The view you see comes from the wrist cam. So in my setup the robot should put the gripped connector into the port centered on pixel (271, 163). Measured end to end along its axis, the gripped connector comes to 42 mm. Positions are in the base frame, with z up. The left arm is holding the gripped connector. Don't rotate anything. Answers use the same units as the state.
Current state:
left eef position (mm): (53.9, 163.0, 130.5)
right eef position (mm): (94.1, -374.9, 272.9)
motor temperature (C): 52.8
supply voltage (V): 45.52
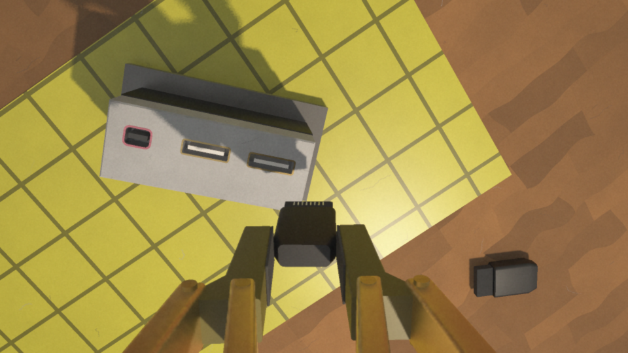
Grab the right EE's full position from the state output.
(94.1, -374.9, 272.9)
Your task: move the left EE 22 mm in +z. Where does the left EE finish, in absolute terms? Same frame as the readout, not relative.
(53.9, 163.0, 152.5)
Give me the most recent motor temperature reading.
52.8 C
